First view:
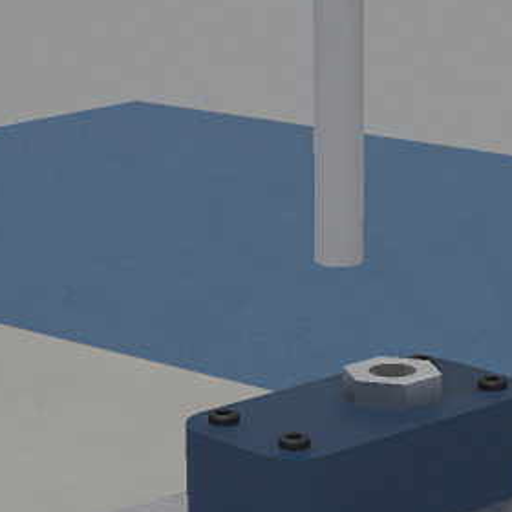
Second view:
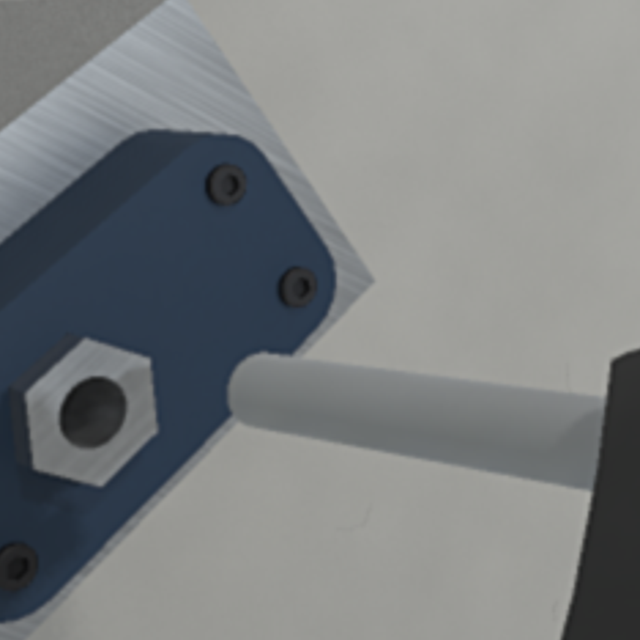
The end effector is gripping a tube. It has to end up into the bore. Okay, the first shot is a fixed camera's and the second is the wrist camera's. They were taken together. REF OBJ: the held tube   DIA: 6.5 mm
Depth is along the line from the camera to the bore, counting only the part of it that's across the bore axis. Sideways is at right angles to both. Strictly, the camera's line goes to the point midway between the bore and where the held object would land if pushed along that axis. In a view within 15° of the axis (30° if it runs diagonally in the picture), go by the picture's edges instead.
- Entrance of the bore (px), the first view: [392, 370]
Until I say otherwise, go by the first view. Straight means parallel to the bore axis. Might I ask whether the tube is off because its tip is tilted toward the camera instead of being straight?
No
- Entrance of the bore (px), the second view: [93, 412]
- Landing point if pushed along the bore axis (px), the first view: [339, 379]
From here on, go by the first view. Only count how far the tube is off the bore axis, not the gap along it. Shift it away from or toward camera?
Away
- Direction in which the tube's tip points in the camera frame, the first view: [0.01, 0.93, 0.37]
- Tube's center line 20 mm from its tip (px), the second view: [390, 411]
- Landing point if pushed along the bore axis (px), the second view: [170, 365]
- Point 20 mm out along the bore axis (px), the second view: [200, 448]
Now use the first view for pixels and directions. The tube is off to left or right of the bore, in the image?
Left
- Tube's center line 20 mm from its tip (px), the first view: [338, 113]
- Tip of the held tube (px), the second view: [260, 390]
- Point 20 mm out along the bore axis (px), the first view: [393, 228]
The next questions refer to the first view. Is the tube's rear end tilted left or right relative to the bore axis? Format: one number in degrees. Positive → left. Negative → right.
0.0
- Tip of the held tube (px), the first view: [339, 260]
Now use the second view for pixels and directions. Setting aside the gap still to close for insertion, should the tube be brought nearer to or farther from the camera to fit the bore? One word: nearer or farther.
nearer
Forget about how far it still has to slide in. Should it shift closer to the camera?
Yes
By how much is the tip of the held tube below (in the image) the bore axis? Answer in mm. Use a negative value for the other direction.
-6
